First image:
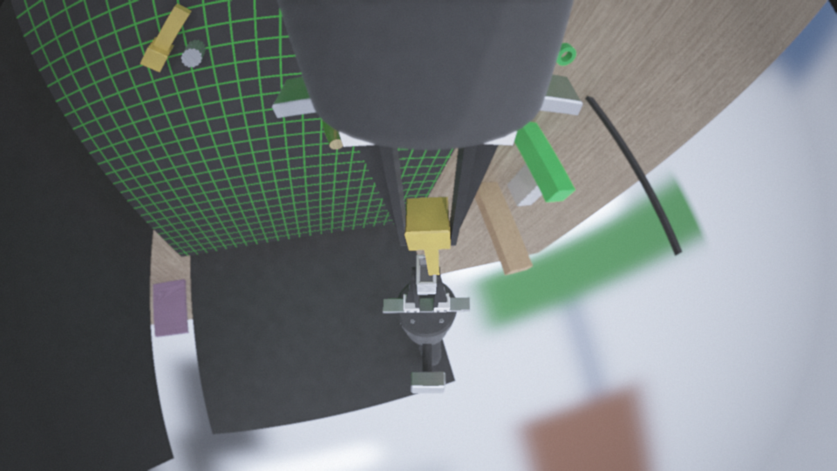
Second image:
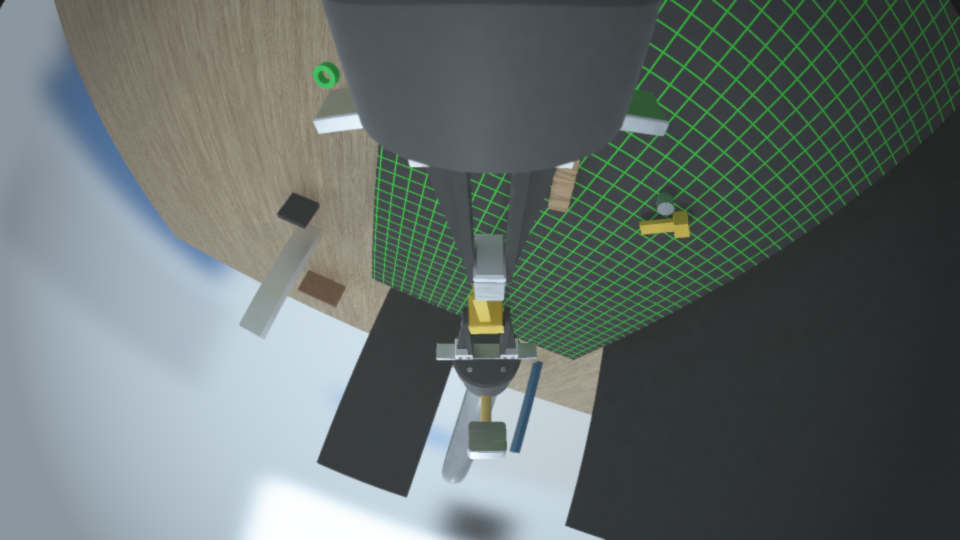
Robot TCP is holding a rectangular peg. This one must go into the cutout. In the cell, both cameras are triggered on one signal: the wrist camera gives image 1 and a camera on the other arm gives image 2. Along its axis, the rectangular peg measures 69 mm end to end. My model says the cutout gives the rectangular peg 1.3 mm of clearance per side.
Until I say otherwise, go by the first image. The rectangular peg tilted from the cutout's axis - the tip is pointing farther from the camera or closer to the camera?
Closer
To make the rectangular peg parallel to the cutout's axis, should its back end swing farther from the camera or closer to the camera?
Closer
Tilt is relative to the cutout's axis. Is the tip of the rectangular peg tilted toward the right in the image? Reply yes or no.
yes
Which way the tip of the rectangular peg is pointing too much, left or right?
It points too much to the right.
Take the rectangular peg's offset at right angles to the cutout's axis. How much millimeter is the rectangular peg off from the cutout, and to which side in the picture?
6 mm to the right
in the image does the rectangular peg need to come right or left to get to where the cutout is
left
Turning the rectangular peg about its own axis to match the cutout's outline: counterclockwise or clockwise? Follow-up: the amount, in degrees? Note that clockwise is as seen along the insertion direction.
1° counterclockwise
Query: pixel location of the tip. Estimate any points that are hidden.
[433, 264]
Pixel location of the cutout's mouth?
[426, 269]
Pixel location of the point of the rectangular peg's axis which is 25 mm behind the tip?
[431, 249]
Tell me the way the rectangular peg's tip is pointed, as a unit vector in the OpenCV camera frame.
[0.11, 0.47, 0.88]
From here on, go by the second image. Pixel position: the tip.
[479, 285]
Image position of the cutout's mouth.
[489, 279]
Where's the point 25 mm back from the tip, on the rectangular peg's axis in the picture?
[482, 299]
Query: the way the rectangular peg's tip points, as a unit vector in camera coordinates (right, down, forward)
[-0.10, -0.38, -0.92]
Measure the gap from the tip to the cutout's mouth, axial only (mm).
9
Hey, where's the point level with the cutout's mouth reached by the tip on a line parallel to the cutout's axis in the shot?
[478, 278]
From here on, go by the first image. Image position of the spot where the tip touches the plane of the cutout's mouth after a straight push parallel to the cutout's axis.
[433, 268]
